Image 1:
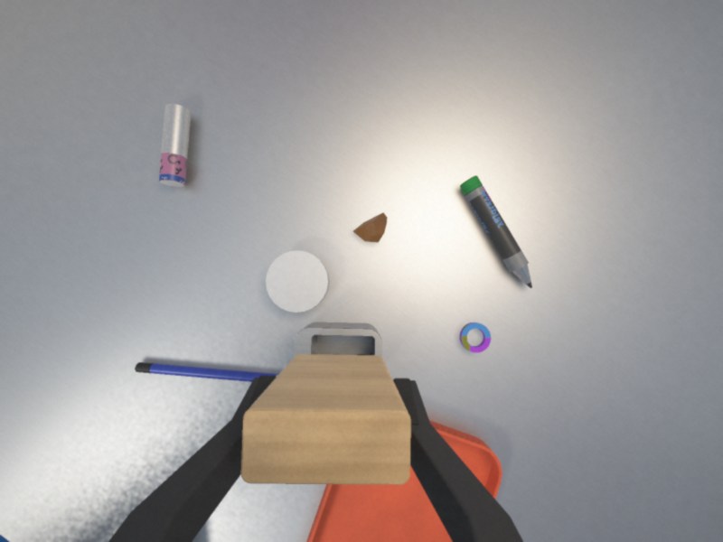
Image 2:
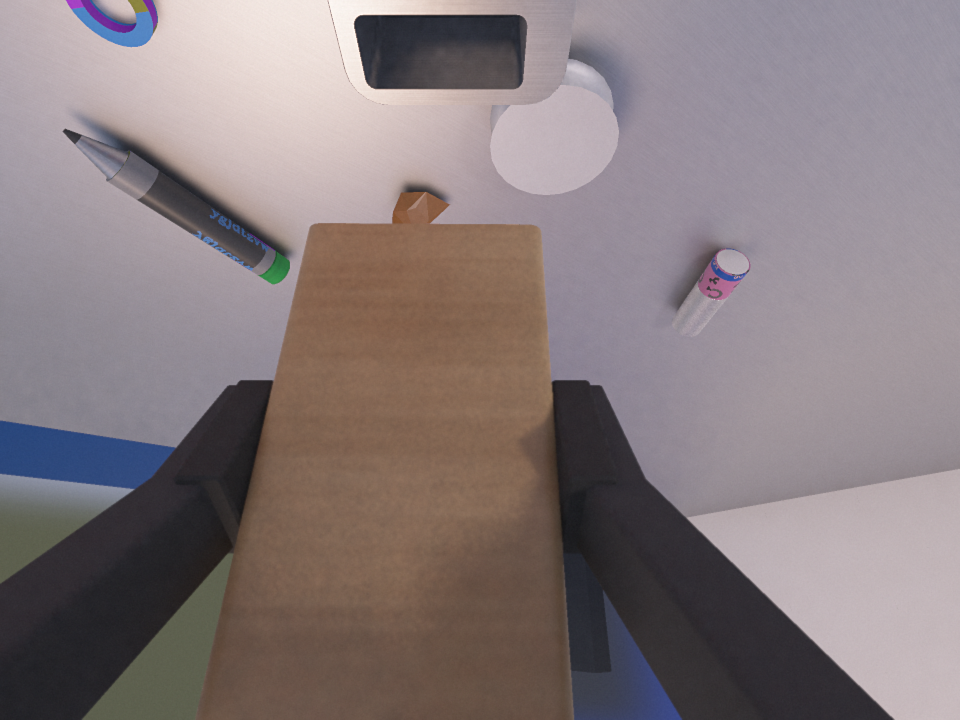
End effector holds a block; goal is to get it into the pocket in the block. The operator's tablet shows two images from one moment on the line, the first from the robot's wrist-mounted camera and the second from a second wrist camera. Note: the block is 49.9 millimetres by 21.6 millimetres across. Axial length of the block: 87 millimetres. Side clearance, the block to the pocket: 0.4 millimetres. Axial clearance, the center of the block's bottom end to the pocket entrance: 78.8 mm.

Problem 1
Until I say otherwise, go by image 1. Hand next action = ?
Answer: It's lined up and straight, so push it straight in.
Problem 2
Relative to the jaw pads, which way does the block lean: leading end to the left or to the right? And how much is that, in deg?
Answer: 0°
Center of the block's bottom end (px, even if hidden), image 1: (338, 374)
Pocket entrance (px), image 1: (343, 349)
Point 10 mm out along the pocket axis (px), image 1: (342, 351)
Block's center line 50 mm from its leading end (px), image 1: (333, 404)
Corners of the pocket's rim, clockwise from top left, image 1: (311, 334), (375, 336), (374, 364), (310, 363)
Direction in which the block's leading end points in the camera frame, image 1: [-0.03, 0.06, 1.00]
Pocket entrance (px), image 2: (442, 54)
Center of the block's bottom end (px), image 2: (429, 255)
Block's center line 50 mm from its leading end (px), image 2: (412, 471)
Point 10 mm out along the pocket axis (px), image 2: (441, 74)
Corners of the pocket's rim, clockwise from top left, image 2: (351, 14), (528, 14), (522, 89), (367, 89)
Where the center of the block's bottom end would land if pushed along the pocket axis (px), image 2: (442, 54)
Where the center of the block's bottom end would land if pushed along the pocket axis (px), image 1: (343, 349)
